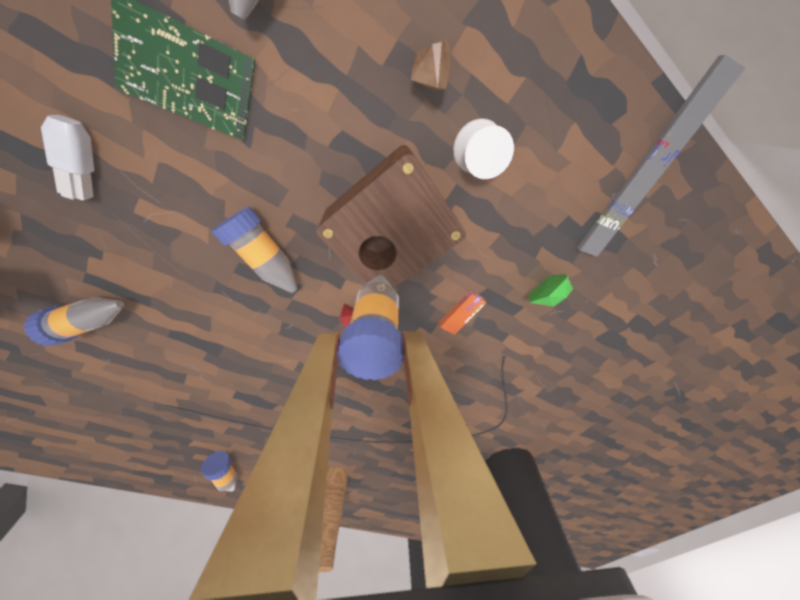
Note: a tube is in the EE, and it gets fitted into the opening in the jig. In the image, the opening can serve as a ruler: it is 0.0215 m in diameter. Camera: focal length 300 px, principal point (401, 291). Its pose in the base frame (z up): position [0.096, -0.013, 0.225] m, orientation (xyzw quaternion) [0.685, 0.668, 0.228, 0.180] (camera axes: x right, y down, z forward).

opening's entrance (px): (377, 253)
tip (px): (380, 279)
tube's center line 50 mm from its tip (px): (371, 347)
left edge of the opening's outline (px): (358, 253)
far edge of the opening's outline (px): (378, 270)
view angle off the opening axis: 26°
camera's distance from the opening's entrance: 17.0 cm
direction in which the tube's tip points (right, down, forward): [0.01, -0.58, 0.82]
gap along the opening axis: 15.5 mm
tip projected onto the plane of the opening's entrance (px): (380, 265)
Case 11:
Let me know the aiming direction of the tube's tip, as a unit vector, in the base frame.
[-0.03, 0.09, -1.00]
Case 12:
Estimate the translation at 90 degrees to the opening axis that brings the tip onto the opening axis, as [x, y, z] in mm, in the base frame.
[-7.3, -1.1, 0.0]
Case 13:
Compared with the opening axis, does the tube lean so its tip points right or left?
right
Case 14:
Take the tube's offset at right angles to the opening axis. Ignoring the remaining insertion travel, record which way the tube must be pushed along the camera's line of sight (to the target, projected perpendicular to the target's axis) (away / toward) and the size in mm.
Toward, 7.3 mm
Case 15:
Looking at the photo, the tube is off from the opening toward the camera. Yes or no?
No
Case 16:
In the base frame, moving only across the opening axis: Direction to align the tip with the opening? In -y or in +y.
-y
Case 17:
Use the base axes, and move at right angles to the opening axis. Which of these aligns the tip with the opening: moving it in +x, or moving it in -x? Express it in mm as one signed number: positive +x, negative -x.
-7.3
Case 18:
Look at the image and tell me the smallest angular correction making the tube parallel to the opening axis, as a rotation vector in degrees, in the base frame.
[-5, -2, 0]
